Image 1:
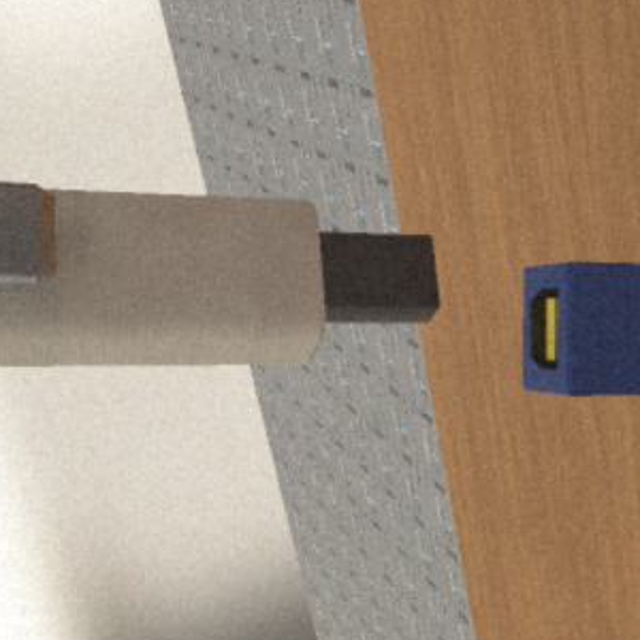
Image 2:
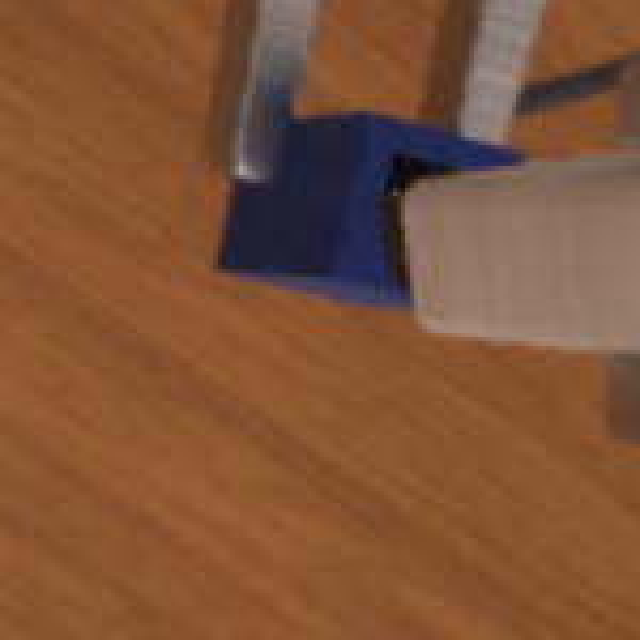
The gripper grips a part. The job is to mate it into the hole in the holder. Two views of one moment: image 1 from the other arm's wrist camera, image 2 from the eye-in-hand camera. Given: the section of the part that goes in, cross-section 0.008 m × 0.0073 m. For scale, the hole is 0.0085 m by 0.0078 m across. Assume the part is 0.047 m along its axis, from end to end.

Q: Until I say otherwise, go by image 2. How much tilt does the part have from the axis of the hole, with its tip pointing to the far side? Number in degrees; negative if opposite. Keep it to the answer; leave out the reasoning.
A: 0
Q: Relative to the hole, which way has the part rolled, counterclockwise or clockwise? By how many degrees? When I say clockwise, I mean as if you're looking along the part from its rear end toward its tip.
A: 21° counterclockwise
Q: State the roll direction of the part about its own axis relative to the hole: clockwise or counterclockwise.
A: Counterclockwise
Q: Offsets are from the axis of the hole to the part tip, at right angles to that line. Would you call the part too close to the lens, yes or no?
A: Yes
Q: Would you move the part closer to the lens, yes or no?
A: No
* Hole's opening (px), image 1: (543, 328)
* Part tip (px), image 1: (427, 285)
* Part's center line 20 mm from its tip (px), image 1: (231, 281)
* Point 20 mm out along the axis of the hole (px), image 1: (357, 328)
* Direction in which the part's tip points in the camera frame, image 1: [0.93, -0.01, 0.36]
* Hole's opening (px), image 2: (432, 215)
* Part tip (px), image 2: (435, 241)
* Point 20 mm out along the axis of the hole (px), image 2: (552, 216)
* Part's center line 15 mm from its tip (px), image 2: (530, 244)
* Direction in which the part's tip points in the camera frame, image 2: [-0.34, -0.03, 0.94]
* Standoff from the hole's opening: 11.9 mm
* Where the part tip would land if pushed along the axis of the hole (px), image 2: (370, 239)
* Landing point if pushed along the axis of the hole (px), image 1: (533, 287)
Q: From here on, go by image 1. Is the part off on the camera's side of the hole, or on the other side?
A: the other side
